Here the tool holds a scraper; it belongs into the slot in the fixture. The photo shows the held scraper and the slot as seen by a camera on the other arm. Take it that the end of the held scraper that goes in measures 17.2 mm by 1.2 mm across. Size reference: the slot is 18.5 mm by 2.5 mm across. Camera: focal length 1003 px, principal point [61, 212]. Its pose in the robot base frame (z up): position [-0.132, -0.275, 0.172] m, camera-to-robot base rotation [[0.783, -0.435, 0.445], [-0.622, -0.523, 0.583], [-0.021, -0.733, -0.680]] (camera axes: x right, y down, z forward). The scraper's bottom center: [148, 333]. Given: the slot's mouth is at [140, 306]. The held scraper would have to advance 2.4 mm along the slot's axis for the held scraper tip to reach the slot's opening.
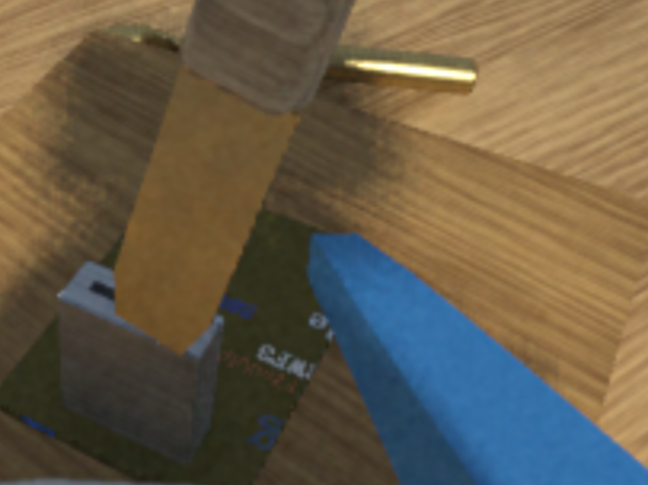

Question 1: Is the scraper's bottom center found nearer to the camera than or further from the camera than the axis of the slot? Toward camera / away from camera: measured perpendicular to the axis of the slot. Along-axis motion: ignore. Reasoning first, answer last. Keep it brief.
Bottom at [148, 333], slot at [140, 306]
Gap along the axis ≈ 2.4 mm
Pushed straight in, it lands at [147, 343]
Its miss has a component of 36.6 px nearer to the camera
Scale that way ≈ 4.72 px/mm
Offset = 36.6 / 4.72 = 7.8 mm
Answer: Nearer
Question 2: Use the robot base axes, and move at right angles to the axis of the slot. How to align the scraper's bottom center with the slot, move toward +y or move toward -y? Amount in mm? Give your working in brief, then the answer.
Move to the right ≈ -1.5 mm, along [0.72, -0.70, 0.00]
Move further from the camera ≈ 7.8 mm, along [0.70, 0.72, 0.00]
y: -1.5 × -0.7 + 7.8 × 0.72 = 6.7 mm
Answer: 6.7 mm +y
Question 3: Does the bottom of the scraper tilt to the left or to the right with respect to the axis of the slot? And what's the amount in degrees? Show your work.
Bottom at [148, 333]
50 mm back along its center line: [252, 55]
If it were straight, that would be at [163, 68]
The difference has a component of 90.8 px to the right
At about 8.07 px/mm, that's 90.8 / 8.07 = 11.3 mm
Its tail end leans asin(11.3 / 50) = 13° that way, so its bottom points to the left
Answer: 13 deg left
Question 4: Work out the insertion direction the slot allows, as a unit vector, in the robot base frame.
[0.00, 0.00, -1.00]
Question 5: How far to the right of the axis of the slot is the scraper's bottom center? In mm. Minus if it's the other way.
1.5
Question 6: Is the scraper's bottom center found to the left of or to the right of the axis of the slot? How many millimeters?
1.5 mm right
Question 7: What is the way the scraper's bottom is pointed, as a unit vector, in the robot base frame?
[-0.24, 0.07, -0.97]
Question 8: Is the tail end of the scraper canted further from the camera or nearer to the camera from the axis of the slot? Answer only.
Further
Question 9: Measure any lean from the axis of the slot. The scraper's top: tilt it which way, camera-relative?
Toward the camera.
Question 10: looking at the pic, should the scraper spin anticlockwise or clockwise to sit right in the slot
anticlockwise
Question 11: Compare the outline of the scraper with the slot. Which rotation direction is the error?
Clockwise
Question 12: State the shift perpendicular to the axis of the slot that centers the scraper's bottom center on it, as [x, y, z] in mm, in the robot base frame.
[4.3, 6.6, 0.0]
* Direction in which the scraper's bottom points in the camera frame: [-0.22, 0.78, 0.59]
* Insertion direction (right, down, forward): [0.02, 0.73, 0.68]
